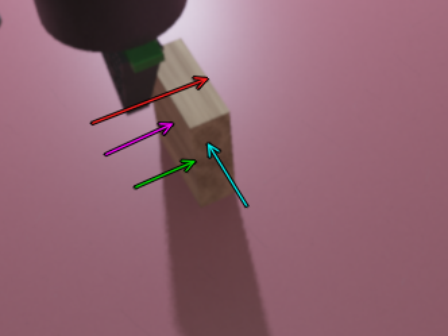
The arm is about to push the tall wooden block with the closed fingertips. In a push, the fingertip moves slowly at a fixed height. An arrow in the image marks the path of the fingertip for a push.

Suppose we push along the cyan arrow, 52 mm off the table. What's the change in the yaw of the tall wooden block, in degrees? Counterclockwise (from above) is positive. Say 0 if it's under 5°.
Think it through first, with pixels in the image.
The push goes from [246, 205] to [208, 144].
In the image, it goes mostly up.
The center of mass is at [191, 124]. Projected to the push's height, it's at [189, 113].
The push's line passes through the center of mass.
Pushing up, through the center of mass, slides it with almost no turn.
Answer: 0
